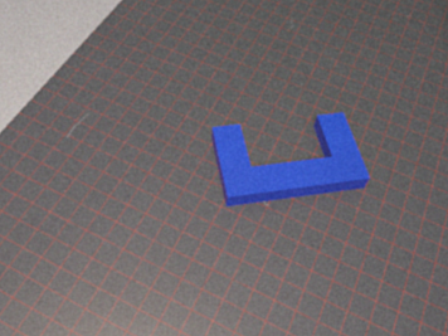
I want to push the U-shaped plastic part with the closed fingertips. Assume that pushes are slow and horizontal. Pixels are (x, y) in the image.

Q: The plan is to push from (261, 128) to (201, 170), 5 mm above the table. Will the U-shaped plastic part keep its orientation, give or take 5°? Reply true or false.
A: false
